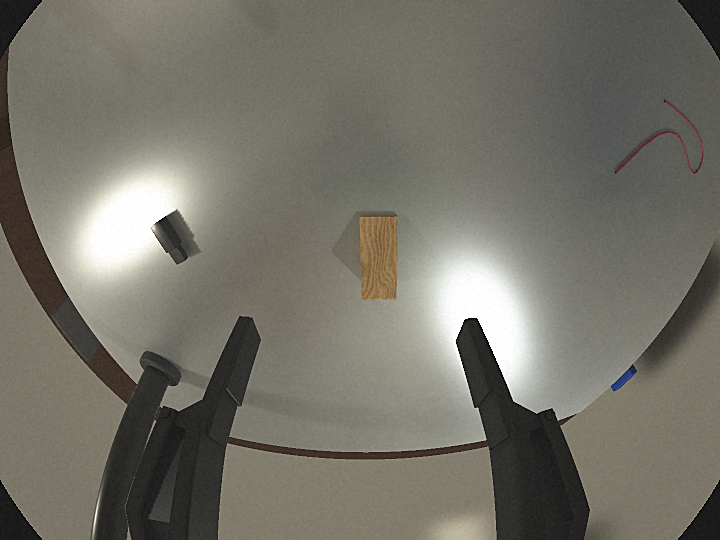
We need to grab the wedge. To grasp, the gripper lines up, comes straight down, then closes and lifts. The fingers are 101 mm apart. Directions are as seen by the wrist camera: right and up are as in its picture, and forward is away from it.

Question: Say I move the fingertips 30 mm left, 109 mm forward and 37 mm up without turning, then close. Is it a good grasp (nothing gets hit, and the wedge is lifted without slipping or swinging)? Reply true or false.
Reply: false

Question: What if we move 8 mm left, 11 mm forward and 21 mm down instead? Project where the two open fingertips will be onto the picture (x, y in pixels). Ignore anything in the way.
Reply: [254, 359] and [436, 363]

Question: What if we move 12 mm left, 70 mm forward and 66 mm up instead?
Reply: [277, 222] and [409, 222]

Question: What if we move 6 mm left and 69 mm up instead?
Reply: [247, 192] and [446, 191]

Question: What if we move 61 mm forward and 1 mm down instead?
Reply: [288, 311] and [428, 312]
